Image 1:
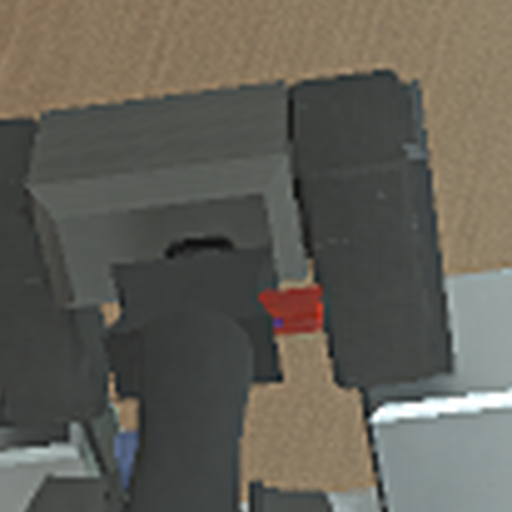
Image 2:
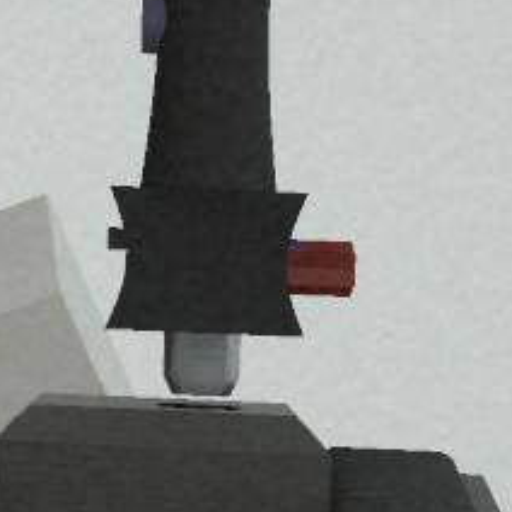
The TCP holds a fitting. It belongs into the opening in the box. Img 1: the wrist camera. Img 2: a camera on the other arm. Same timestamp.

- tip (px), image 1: [199, 258]
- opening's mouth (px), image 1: [199, 252]
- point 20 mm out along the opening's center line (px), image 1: [191, 386]
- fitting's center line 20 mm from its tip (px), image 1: [191, 394]
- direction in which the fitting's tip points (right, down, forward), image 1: [-0.01, -0.59, 0.81]
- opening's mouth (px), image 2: [199, 406]
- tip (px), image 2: [200, 394]
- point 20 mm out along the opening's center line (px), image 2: [209, 138]
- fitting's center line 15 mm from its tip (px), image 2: [207, 193]
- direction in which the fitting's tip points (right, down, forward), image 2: [-0.04, 1.00, -0.05]
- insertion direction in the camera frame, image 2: [-0.04, 1.00, -0.05]
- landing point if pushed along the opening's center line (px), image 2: [200, 406]
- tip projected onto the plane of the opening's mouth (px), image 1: [199, 252]
